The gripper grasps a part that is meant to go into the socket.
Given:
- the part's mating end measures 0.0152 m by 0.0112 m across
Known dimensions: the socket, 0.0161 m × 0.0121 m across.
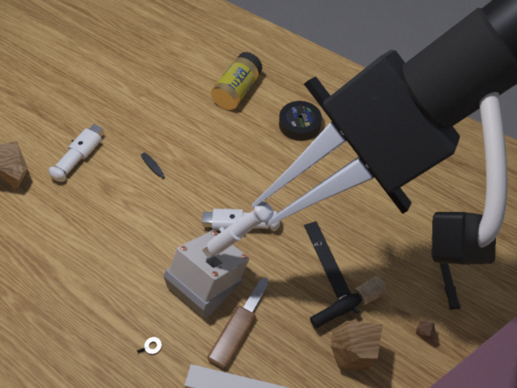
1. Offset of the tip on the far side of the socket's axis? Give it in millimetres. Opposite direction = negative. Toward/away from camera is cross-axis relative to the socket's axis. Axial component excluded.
1
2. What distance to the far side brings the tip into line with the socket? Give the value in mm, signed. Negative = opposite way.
-1
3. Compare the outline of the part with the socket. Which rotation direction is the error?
Counterclockwise
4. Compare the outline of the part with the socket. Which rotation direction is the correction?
Clockwise
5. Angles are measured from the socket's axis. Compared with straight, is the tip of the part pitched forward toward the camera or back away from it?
The tip is pitched back away from the camera.
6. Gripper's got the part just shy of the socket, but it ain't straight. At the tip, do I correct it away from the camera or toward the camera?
Toward
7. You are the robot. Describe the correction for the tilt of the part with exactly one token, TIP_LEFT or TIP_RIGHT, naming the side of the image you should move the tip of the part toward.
TIP_RIGHT
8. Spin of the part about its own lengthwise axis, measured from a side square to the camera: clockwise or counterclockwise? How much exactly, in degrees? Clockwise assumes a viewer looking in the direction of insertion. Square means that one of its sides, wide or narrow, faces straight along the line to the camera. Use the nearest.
counterclockwise, 4°
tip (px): (208, 251)
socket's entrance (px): (214, 262)
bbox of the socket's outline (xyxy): [204, 255, 223, 268]
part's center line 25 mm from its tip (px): (224, 240)
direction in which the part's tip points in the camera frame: [-0.68, 0.50, 0.53]
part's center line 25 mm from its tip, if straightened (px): (215, 232)
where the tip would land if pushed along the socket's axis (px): (205, 258)
